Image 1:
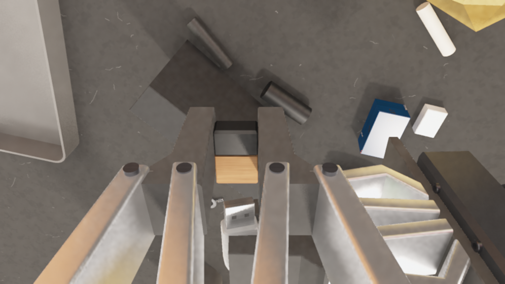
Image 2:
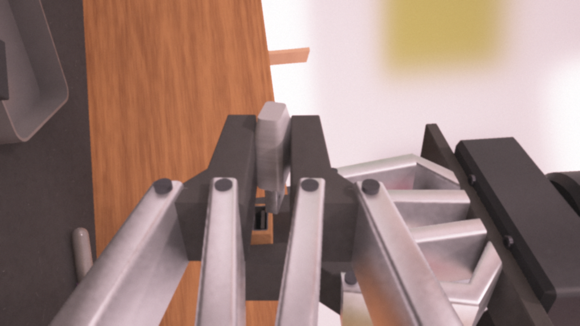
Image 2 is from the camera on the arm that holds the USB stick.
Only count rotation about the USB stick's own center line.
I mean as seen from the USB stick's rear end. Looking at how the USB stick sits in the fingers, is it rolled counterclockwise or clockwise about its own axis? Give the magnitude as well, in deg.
12° clockwise
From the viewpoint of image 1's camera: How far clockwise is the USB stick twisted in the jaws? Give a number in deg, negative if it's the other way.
-12
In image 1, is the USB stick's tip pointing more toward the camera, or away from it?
toward
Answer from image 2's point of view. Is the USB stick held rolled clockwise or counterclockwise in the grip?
clockwise
